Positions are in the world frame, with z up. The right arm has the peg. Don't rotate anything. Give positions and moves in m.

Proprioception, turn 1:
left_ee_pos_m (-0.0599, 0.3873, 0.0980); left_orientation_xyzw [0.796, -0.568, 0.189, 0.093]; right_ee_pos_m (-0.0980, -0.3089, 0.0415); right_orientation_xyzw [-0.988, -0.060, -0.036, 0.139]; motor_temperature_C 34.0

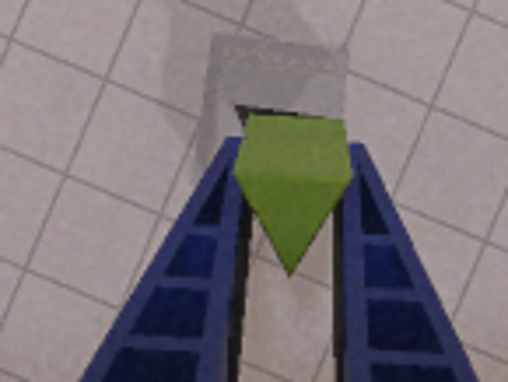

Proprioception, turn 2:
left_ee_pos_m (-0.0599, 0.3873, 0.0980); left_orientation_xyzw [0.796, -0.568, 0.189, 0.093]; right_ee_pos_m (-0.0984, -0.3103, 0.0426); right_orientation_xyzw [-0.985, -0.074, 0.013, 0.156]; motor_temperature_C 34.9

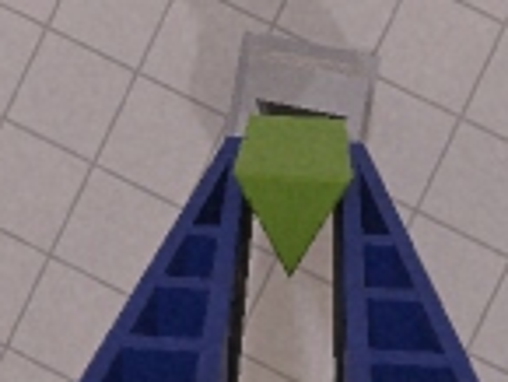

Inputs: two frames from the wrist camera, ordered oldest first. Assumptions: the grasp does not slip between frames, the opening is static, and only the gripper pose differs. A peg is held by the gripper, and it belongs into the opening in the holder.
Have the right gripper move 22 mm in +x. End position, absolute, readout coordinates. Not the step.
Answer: (-0.0764, -0.3103, 0.0426)
